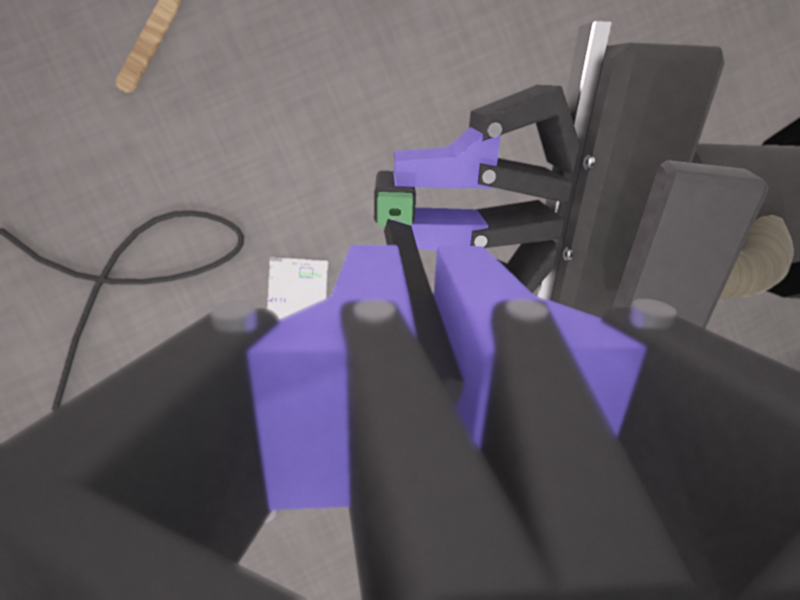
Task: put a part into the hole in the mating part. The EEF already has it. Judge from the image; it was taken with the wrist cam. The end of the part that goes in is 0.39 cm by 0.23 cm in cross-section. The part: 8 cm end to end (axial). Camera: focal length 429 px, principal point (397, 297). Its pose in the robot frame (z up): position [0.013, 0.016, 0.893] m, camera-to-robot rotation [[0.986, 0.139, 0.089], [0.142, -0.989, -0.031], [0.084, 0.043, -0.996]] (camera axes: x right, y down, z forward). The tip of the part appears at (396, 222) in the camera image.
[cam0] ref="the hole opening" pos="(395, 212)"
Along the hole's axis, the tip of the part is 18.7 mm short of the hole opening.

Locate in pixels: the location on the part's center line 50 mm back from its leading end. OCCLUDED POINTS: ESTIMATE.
(413, 293)
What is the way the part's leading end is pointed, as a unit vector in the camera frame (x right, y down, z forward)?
[-0.07, -0.43, 0.90]
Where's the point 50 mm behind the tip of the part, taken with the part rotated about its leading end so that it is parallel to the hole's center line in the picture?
(399, 299)
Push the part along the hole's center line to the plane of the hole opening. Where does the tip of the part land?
(395, 206)
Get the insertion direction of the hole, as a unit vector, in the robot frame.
[0.00, 0.42, -0.91]
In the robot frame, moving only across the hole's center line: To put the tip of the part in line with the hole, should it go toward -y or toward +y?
-y
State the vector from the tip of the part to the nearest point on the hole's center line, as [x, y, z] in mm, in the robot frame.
[0.2, -1.9, -0.9]
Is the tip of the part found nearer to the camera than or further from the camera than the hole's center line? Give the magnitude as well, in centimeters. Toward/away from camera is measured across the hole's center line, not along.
nearer, 0.20 cm
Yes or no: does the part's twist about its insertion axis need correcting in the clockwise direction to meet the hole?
No
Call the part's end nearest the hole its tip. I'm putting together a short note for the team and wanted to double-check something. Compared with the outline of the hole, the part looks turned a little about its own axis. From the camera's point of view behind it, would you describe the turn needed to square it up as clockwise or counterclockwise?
Counterclockwise
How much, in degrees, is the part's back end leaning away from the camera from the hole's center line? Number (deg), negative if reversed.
-1
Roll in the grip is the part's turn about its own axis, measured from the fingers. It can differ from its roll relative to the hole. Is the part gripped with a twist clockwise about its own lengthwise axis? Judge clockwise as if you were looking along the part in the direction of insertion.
yes
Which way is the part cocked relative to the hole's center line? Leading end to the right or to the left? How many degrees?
left, 3 deg
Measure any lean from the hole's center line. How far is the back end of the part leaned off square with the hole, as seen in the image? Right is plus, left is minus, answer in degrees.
3°
